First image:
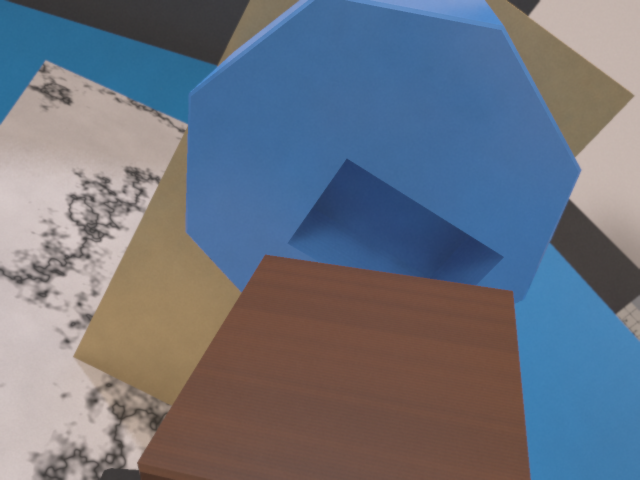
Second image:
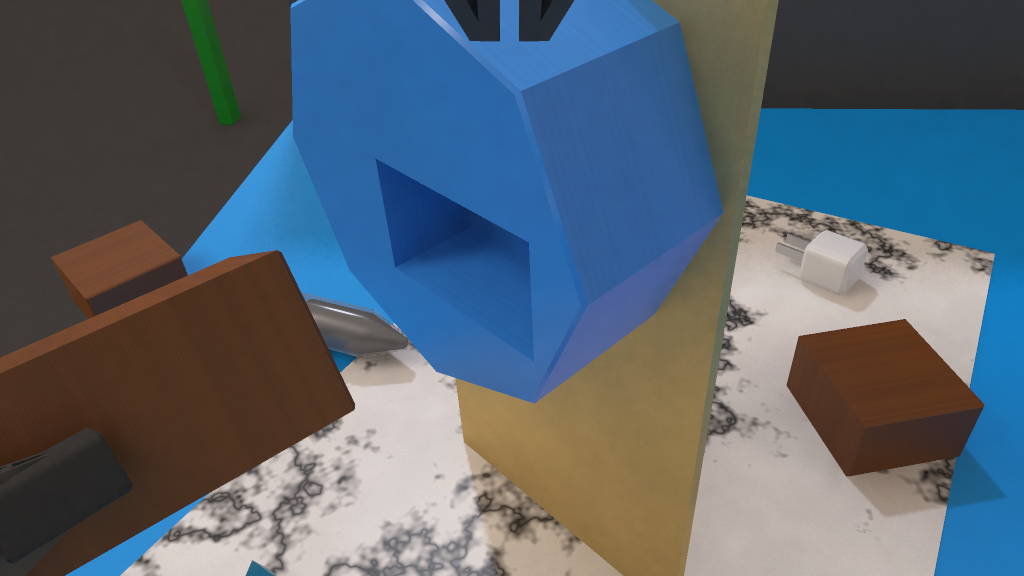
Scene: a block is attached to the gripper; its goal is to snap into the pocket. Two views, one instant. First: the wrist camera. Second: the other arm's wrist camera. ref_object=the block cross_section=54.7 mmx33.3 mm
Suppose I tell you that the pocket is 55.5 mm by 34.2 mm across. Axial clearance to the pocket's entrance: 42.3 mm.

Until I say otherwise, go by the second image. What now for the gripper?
Swing the block's rear end 2° toward the bottom of the picture and 6° toward the viewer, pivoting on its leading end. Turn it 30° clockwise, as seen from its rear end. Move the block 4.9 mm toward the bottom of the picture and 2.2 mm toward the viewer. Then push it straight in.

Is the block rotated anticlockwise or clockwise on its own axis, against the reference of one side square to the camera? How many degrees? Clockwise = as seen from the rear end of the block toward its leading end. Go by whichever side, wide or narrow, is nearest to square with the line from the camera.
clockwise, 8°
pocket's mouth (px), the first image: (393, 250)
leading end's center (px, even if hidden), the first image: (379, 329)
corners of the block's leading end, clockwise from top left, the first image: (269, 256), (508, 291), (483, 398), (272, 360)
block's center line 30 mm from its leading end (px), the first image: (356, 427)
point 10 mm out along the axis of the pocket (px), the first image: (392, 268)
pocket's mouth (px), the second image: (452, 256)
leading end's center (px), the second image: (287, 322)
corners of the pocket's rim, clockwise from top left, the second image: (375, 158), (528, 242), (534, 362), (395, 267)
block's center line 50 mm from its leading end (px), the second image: (44, 442)
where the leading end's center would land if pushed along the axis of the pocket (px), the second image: (438, 241)
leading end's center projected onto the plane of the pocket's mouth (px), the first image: (384, 236)
